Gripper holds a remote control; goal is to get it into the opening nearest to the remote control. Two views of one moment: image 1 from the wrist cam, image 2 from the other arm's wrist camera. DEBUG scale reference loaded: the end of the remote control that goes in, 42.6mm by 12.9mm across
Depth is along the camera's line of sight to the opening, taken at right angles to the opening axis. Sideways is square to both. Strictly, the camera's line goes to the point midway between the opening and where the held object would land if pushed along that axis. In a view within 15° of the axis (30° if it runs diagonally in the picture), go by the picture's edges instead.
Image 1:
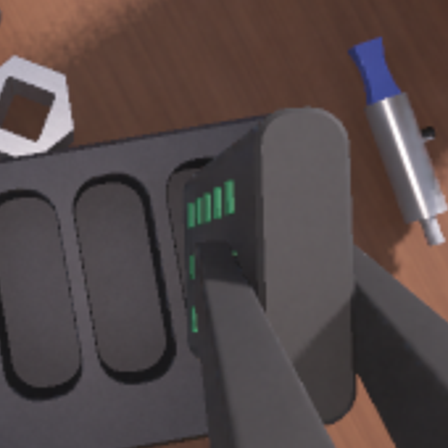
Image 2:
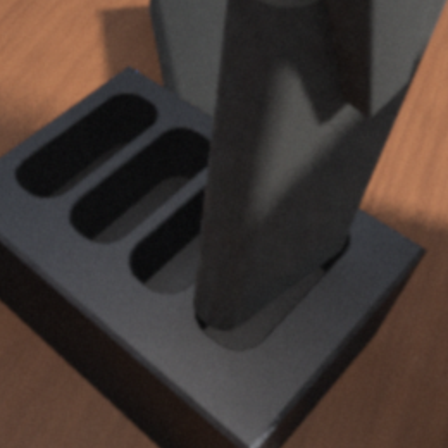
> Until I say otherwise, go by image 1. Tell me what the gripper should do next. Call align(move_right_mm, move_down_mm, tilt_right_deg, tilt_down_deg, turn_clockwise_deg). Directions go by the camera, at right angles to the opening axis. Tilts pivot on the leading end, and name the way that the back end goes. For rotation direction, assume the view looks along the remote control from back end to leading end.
align(0.9, -0.9, 0, 0, -8)
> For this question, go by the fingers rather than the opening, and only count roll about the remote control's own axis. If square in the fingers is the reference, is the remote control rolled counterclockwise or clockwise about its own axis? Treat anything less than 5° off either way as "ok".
ok
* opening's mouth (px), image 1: [217, 262]
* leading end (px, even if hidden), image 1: [213, 266]
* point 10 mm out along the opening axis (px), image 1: [224, 262]
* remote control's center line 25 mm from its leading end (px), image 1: [232, 266]
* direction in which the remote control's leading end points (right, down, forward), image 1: [-0.03, 0.03, 1.00]
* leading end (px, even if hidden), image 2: [269, 271]
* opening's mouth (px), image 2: [275, 272]
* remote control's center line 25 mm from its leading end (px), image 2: [288, 206]
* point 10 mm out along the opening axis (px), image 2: [282, 248]
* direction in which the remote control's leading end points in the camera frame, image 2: [0.03, 0.57, 0.82]
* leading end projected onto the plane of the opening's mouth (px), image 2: [269, 272]
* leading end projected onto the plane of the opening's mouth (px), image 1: [213, 266]
